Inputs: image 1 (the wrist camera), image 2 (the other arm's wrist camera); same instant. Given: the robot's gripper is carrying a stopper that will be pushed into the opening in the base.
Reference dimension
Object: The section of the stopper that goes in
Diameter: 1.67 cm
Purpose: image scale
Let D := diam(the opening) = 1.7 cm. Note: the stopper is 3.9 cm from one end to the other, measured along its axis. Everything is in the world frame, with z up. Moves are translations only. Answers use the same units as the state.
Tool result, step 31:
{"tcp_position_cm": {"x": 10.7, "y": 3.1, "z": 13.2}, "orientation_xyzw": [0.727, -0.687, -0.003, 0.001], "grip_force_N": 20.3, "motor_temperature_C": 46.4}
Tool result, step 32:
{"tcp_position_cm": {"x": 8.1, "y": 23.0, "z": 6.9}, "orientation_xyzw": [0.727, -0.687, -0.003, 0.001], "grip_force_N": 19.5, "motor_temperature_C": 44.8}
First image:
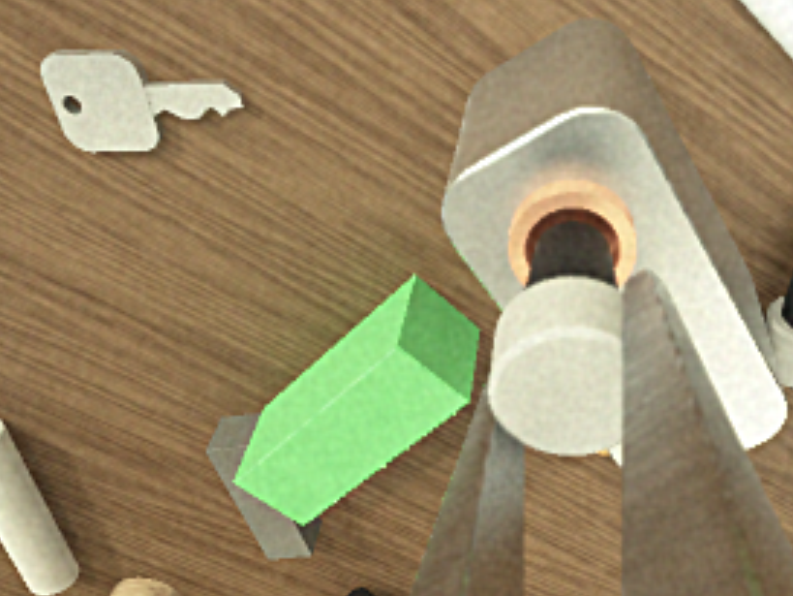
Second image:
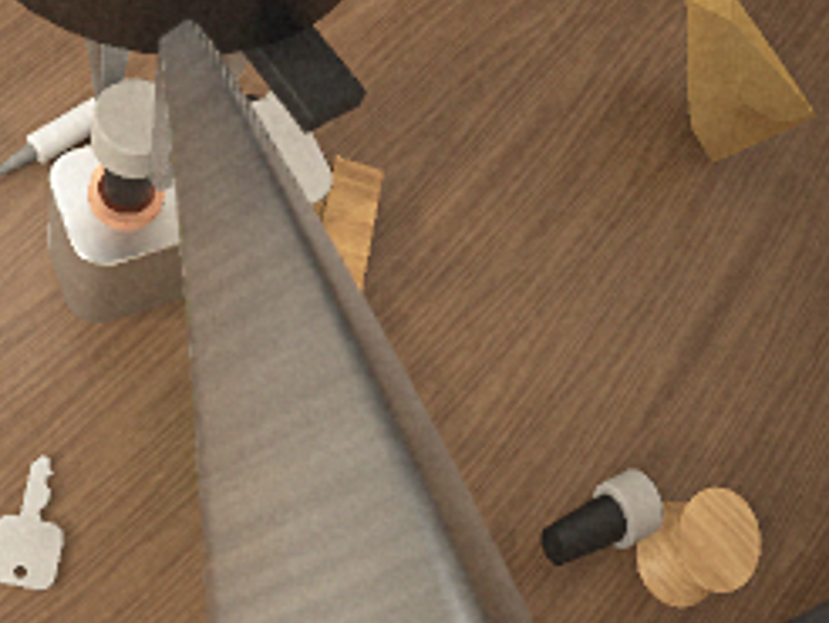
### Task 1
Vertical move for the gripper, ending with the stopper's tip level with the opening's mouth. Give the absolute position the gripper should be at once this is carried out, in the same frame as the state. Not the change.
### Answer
{"x": 8.1, "y": 23.0, "z": 6.7}

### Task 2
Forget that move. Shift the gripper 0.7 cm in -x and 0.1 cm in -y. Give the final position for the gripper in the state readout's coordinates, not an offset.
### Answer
{"x": 7.4, "y": 22.9, "z": 6.9}
